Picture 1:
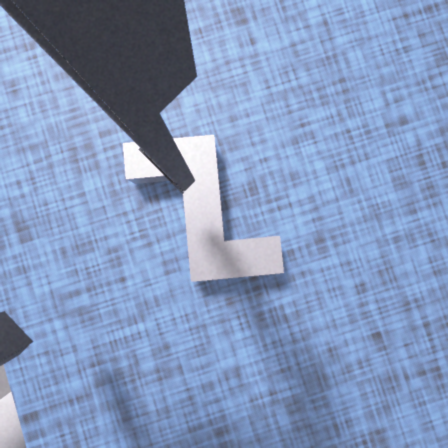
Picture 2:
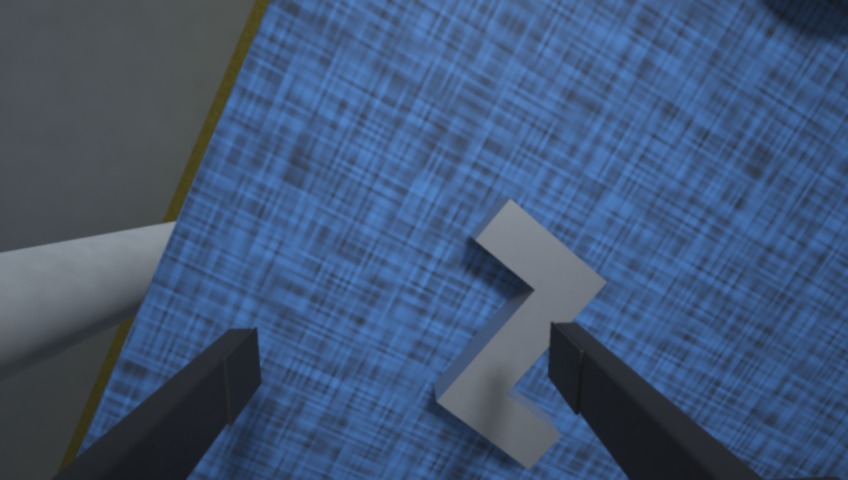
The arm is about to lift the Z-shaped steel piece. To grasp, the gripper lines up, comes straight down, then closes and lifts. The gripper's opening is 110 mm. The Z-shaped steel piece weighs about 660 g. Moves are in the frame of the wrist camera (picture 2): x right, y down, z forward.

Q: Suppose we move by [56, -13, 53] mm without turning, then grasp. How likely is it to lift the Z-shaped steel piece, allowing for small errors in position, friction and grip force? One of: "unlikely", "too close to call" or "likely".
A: too close to call

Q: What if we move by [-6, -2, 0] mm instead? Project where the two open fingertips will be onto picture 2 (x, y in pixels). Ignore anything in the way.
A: [244, 349] and [534, 342]

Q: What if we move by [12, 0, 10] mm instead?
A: [299, 347] and [568, 342]
